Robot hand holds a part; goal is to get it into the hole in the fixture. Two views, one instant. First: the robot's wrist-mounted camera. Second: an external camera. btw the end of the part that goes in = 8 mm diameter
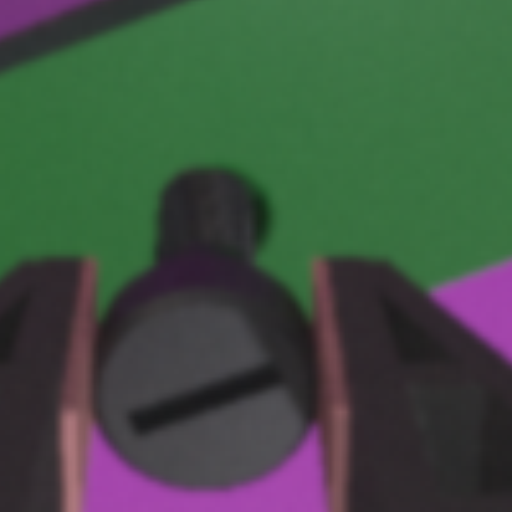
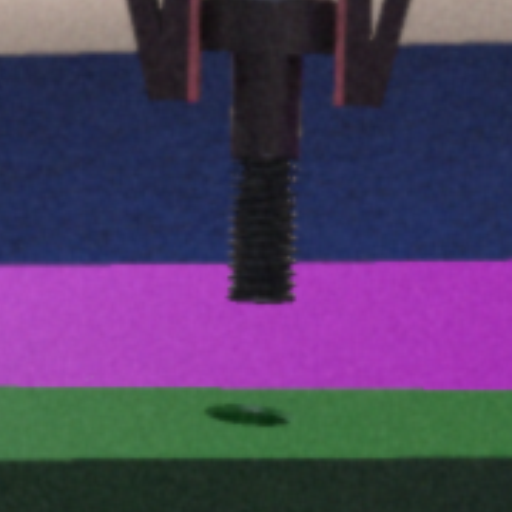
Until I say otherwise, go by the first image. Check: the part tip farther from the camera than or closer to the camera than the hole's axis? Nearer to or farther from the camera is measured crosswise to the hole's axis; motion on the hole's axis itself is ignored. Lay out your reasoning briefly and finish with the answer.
The first image: leading end at x=204, y=207, hole at x=216, y=217
The second image: leading end at x=261, y=300, hole at x=250, y=415
Let g be the gap along the axis, d the offset away from the first image's camera, and s the offset to the right in the first image
s ≈ -1.2 mm
In the first image it looks -0.6 mm out along the axis: 0.3 g + 0.95 d + 0.01 s = -0.6
In the second image it looks 12.7 mm out along the axis: 0.98 g + 0.21 d + 0.05 s = 12.7
Solving: g = 14.1 mm, d = -5.1 mm
Answer: closer

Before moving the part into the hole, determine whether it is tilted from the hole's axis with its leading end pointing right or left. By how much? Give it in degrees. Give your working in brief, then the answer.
Leading end at x=204, y=207
30 mm back along its center line: x=204, y=372
If it were straight, that would be at x=174, y=338
The difference has a component of 36.9 px right
At about 15.06 px/mm, that's 36.9 / 15.06 = 2.5 mm
Its rear end leans asin(2.5 / 30) = 5° that way, so its leading end points left
Answer: left, 5 deg

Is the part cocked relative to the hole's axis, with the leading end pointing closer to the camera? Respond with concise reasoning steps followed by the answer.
Leading end at x=204, y=207
30 mm back along its center line: x=204, y=372
If it were straight, that would be at x=174, y=338
The difference has a component of 27.4 px farther from the camera
At about 13.77 px/mm, that's 27.4 / 13.77 = 2.0 mm
Its rear end leans asin(2.0 / 30) = 4° that way, so its leading end points closer to the camera
Answer: yes
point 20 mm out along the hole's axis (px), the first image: x=201, y=290
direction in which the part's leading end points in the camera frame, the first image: [0.00, -0.18, 0.98]
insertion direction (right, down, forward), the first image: [0.07, -0.10, 0.99]
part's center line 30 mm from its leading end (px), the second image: x=268, y=29
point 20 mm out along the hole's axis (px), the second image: x=266, y=241
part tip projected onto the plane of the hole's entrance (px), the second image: x=249, y=425
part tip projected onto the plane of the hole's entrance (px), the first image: x=215, y=161
